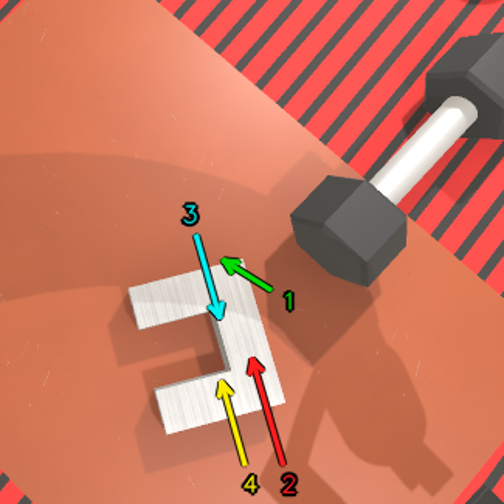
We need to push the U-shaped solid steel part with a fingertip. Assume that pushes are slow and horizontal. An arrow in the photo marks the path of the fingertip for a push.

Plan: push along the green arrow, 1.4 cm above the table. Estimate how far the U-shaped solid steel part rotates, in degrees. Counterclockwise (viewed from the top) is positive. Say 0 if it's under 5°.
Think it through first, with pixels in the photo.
The push goes from (270, 289) to (224, 260).
In the photo, it goes mostly left.
The center of mass is at (210, 342).
The push's line passes above the center of mass.
Pushing left, above the center of mass, turns it counterclockwise.
Answer: 13
